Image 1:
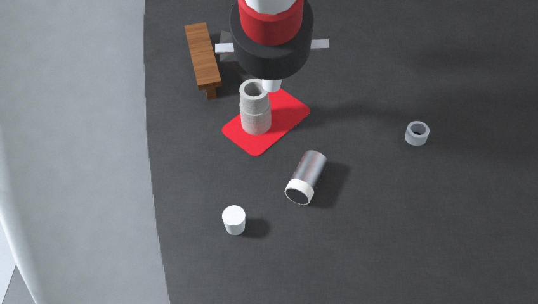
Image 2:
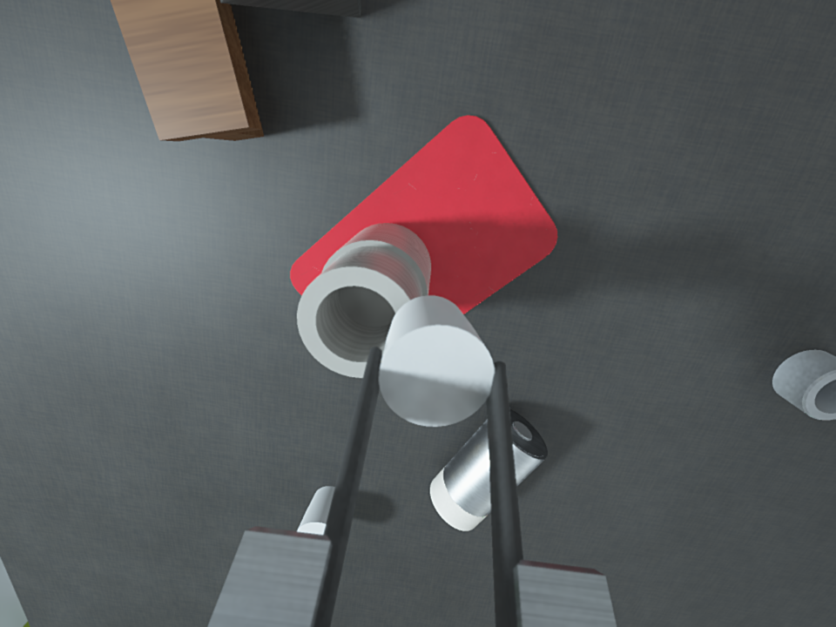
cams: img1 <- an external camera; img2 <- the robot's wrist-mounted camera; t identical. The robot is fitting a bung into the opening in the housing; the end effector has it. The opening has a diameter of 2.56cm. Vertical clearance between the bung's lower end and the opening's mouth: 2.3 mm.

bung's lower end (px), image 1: (271, 86)
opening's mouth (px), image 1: (254, 89)
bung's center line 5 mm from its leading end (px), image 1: (271, 83)
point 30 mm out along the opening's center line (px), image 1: (252, 71)
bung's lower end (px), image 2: (428, 331)
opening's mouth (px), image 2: (356, 325)
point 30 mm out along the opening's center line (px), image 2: (328, 378)
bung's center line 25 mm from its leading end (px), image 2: (436, 374)
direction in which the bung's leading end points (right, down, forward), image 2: [-0.05, -0.36, 0.93]
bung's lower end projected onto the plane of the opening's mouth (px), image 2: (429, 328)
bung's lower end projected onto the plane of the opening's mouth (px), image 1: (271, 87)

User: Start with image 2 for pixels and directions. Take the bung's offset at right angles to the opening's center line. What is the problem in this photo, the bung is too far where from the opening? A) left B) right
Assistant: B

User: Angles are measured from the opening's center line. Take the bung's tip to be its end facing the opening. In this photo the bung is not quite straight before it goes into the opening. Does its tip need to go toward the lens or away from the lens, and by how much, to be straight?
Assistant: Toward the lens, 3.3°

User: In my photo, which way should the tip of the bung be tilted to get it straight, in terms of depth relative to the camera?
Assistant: Toward the camera

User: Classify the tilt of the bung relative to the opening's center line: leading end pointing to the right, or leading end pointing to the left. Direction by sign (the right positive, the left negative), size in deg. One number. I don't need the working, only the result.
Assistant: -5.3

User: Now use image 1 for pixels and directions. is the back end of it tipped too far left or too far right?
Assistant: right
